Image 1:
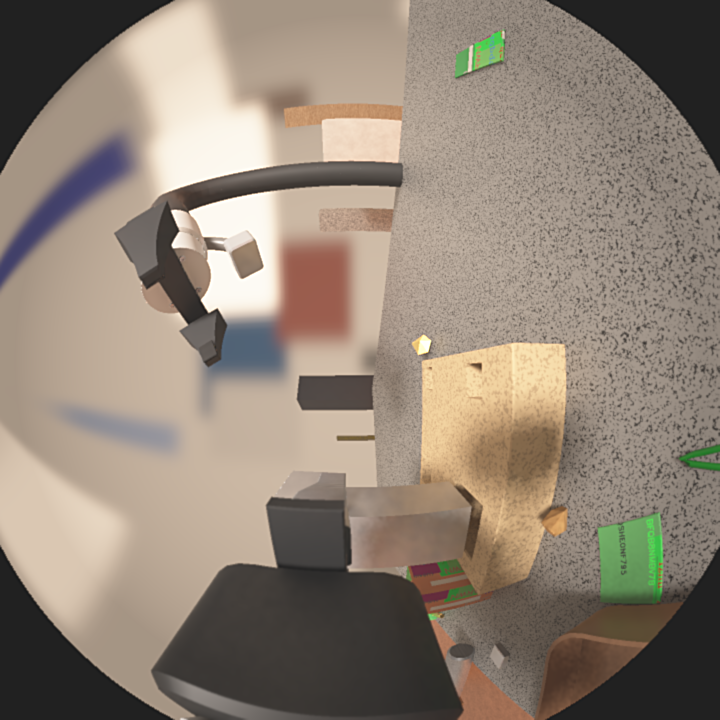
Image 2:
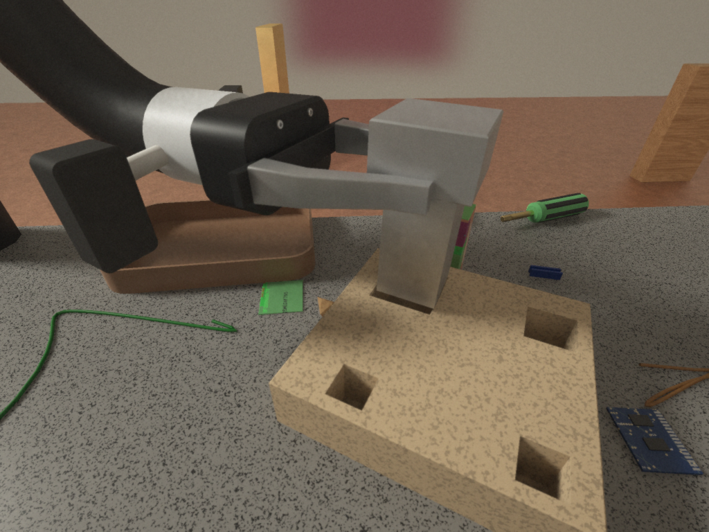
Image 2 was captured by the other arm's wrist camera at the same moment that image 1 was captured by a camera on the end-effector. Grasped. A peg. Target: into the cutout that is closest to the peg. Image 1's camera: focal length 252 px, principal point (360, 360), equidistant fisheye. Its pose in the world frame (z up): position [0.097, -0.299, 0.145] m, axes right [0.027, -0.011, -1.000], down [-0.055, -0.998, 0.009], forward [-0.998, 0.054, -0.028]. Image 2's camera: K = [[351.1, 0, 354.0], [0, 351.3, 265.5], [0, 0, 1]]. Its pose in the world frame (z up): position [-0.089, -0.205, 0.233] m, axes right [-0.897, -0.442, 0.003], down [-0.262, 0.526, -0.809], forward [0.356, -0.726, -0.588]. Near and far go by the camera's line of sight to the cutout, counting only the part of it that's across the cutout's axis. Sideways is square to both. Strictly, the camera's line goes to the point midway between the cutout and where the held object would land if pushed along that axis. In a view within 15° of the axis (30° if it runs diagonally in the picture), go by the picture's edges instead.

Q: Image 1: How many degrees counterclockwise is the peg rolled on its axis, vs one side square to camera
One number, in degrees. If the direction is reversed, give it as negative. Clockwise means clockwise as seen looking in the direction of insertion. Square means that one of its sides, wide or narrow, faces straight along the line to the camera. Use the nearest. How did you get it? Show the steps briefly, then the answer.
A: Across its leading end, its midline runs from (452, 541) to (459, 492)
Square to the camera, that would run from (458, 546) to (453, 490)
So it's rolled about 34° clockwise
Final answer: -34
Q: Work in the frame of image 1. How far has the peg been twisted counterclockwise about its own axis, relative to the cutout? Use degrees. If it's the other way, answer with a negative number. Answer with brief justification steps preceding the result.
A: Across its leading end, its midline runs from (452, 541) to (459, 492)
Matched to the cutout, that would run from (452, 540) to (459, 492)
So it's rolled about 1° counterclockwise
Final answer: +1
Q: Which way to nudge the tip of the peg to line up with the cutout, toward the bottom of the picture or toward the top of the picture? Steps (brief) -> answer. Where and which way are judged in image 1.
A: Leading end at (456, 518), cutout at (463, 518)
Gap along the axis ≈ 4.5 mm
Pushed straight in, it lands at (462, 517)
Its miss has a component of 2.0 px toward the top of the picture
Scale that way ≈ 1.41 px/mm
Offset = 2.0 / 1.41 = 1.4 mm
Final answer: Down
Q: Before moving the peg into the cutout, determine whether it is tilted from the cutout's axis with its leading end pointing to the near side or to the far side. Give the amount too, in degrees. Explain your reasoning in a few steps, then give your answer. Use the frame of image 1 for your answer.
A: If it were straight, the peg would be seen about 69° from end-on
It's seen about 70° from end-on
Its tail end leans 70 - 69 = 1° to the far side, so its leading end points to the near side
Final answer: Near side, 1 deg
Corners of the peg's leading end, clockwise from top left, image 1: (449, 481), (471, 506), (462, 557), (444, 526)
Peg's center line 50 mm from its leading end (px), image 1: (380, 526)
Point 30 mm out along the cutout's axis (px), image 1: (420, 525)
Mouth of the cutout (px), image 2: (409, 286)
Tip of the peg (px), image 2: (413, 282)
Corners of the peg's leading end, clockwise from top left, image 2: (396, 259), (448, 274), (433, 308), (376, 290)
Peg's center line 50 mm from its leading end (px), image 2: (423, 219)
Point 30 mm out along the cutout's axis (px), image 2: (414, 251)
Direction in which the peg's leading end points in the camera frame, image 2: [-0.03, 0.80, 0.60]
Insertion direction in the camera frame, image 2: [0.00, 0.81, 0.59]
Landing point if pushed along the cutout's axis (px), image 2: (412, 287)
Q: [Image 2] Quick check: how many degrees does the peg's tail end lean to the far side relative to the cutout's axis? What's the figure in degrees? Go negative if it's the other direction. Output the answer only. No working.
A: 0
